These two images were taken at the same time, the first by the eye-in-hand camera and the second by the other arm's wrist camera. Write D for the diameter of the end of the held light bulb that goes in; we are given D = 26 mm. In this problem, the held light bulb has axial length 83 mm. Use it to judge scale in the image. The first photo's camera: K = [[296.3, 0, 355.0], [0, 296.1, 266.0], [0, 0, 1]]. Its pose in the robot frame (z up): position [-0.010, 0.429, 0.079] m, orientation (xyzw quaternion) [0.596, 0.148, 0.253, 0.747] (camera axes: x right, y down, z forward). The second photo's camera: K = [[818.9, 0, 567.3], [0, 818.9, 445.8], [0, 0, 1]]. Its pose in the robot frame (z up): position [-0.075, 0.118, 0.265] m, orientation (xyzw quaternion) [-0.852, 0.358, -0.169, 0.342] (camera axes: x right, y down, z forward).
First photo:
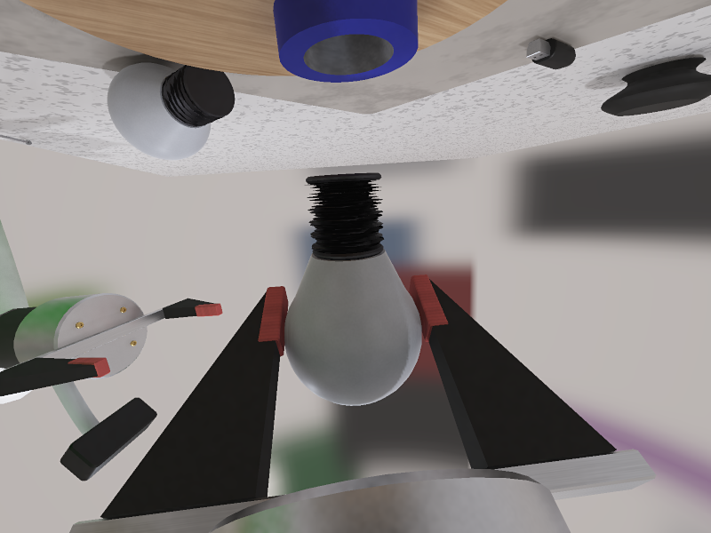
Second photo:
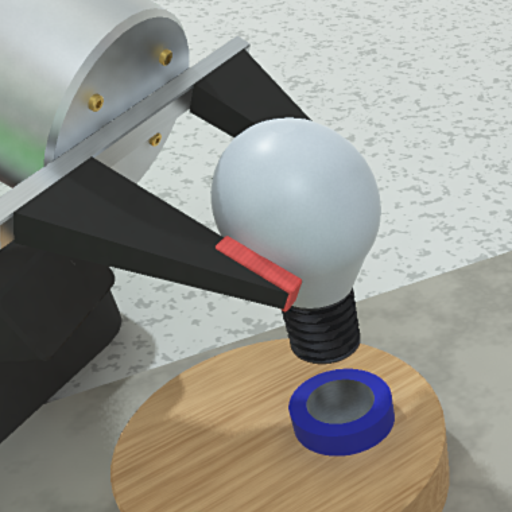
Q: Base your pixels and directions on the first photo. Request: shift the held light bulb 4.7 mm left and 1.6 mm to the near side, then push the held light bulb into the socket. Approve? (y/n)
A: No. That move goes the wrong way. Shift the held light bulb 4.7 mm right and 1.6 mm to the near side. Then push it straight in.
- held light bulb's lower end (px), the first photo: [343, 175]
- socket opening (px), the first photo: [348, 57]
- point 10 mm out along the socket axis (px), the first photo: [351, 94]
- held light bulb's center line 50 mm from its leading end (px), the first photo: [352, 314]
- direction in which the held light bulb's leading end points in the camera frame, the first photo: [-0.05, -0.96, -0.27]
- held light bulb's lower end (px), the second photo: [326, 343]
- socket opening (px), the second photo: [340, 401]
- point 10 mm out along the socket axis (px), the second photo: [336, 382]
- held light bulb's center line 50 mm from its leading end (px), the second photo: [302, 224]
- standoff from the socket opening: 33.2 mm
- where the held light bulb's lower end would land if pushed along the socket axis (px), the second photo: [340, 409]
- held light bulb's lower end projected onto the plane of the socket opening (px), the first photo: [333, 61]
